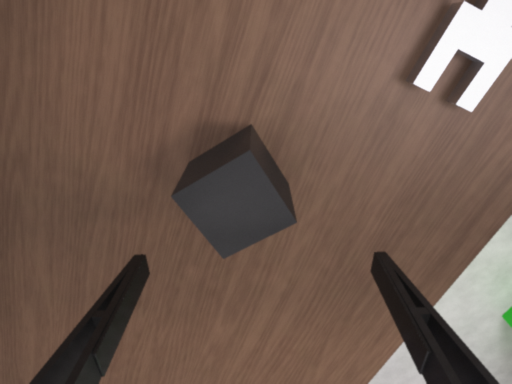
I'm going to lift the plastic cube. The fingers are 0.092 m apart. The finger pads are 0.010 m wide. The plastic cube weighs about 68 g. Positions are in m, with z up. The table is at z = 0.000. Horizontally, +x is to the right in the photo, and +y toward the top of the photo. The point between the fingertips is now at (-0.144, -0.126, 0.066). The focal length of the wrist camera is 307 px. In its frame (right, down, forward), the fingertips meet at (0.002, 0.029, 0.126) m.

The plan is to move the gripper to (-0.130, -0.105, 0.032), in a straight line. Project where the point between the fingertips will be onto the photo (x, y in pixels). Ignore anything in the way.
(289, 180)

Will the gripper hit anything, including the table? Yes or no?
Yes
